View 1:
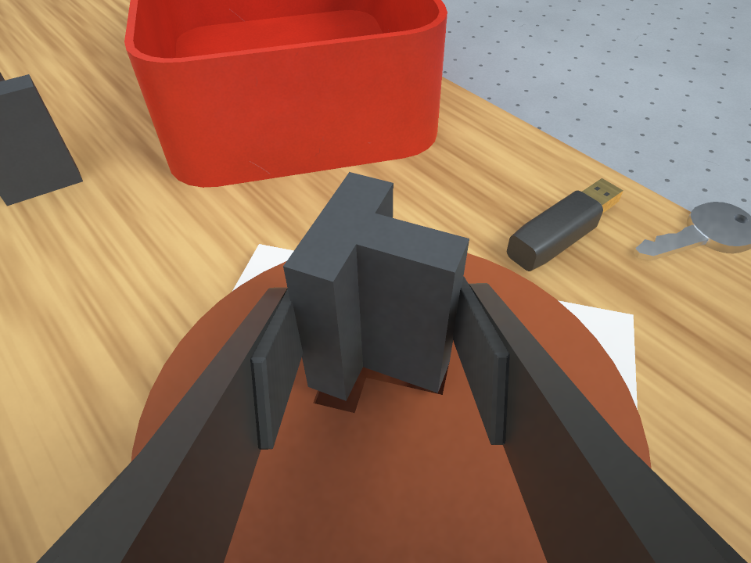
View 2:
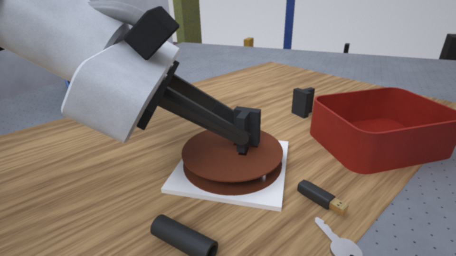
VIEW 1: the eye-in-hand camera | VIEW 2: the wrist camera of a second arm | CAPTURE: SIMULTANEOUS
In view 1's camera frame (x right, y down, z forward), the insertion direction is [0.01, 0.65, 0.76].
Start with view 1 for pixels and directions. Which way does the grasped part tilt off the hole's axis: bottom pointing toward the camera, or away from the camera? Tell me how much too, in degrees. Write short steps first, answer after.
If it were straight, the grasped part would be seen about 33° from end-on
It's seen about 33° from end-on
Its top leans 33 - 33 = 0°
Final answer: 0°
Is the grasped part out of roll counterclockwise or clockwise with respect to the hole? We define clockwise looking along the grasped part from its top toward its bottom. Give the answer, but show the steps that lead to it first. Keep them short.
Across its bottom, its midline runs from (334, 340) to (443, 377)
Matched to the hole, that would run from (331, 345) to (445, 370)
So it's rolled about 7° clockwise
Final answer: clockwise
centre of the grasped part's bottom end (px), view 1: (387, 358)
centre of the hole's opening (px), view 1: (387, 365)
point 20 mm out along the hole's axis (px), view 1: (388, 307)
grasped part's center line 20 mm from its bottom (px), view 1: (387, 297)
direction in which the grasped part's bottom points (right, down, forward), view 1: [0.01, 0.65, 0.76]
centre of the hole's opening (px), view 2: (244, 148)
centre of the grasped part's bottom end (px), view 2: (244, 145)
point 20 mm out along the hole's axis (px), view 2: (244, 130)
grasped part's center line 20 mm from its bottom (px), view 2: (244, 128)
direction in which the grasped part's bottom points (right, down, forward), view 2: [0.02, 0.88, 0.47]
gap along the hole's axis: 2.8 mm
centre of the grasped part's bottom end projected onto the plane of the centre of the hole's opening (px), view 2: (244, 148)
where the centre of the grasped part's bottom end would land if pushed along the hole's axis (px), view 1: (387, 365)
